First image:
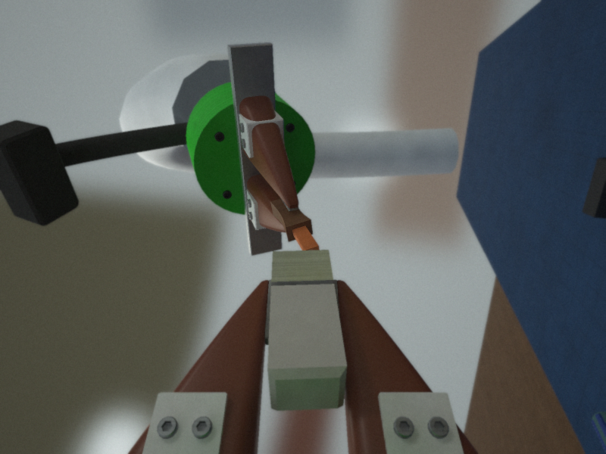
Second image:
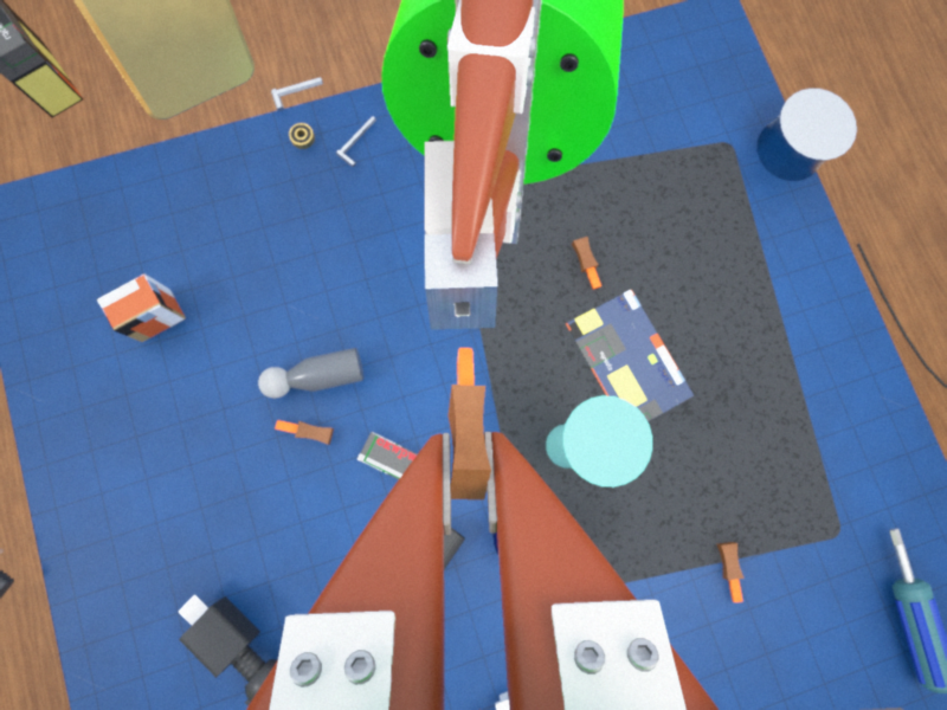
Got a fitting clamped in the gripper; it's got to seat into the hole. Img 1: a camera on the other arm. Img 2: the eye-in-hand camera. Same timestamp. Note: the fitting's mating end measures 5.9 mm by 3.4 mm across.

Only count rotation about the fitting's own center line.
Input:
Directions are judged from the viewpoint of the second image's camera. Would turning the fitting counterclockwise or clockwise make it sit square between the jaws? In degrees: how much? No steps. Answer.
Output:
Counterclockwise, 7°
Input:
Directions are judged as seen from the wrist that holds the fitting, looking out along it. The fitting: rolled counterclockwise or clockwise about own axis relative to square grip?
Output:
Clockwise
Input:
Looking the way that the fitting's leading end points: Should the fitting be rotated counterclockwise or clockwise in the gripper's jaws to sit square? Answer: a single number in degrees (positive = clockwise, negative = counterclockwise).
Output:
-7
